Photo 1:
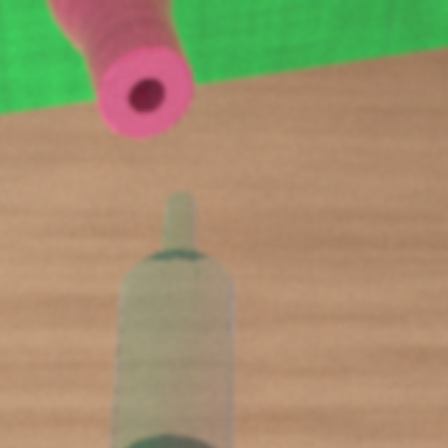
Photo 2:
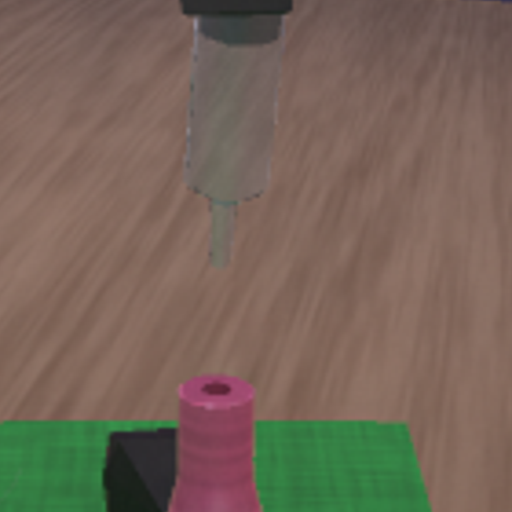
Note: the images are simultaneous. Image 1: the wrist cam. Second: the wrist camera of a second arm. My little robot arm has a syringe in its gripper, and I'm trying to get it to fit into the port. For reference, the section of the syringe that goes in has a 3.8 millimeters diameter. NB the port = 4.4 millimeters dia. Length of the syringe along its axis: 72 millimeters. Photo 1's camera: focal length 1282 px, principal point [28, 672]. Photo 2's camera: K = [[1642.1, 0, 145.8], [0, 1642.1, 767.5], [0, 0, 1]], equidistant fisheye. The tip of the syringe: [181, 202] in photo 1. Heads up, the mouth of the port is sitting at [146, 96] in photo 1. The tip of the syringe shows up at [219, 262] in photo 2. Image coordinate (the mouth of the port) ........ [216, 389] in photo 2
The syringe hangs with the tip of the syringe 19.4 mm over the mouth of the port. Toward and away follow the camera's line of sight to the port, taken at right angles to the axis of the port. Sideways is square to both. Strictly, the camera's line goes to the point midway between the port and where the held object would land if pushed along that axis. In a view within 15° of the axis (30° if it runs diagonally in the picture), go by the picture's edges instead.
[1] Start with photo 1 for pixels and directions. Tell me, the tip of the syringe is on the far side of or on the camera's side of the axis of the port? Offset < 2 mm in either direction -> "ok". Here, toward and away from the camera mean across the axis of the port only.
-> ok

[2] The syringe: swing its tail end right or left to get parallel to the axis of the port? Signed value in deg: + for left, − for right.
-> -13.2
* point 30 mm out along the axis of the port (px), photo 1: [202, 266]
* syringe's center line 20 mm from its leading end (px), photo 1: [175, 343]
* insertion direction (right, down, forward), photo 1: [-0.13, -0.82, 0.56]
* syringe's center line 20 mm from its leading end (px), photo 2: [230, 136]
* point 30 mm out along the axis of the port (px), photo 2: [218, 189]
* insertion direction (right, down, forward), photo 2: [0.01, 0.79, 0.61]
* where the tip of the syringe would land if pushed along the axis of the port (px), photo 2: [218, 388]
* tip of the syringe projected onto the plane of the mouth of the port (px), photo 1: [146, 97]
